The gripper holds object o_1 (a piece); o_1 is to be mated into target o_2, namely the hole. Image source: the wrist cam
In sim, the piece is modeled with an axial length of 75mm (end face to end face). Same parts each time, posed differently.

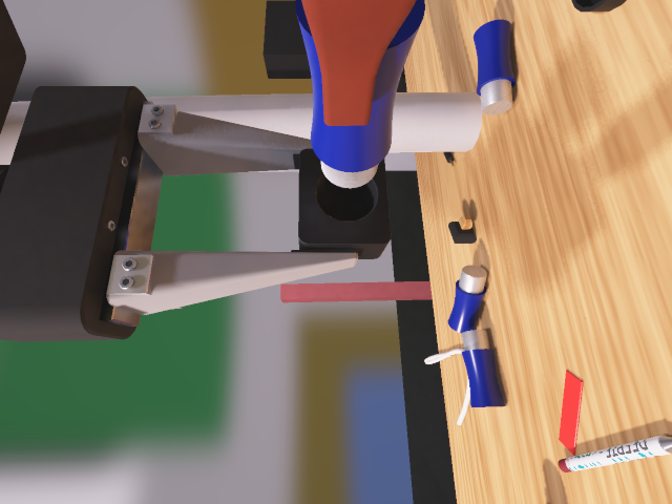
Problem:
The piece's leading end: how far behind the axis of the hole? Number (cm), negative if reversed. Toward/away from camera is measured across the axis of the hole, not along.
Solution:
0.76
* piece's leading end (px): (349, 164)
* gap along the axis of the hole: 1.30 cm

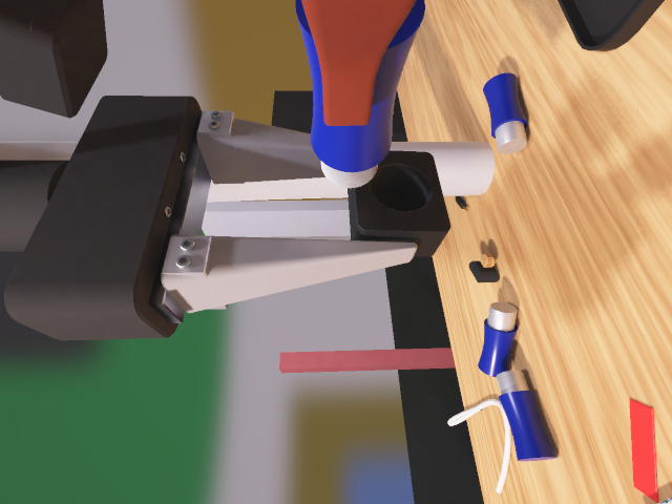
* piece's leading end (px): (349, 164)
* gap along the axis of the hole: 1.12 cm
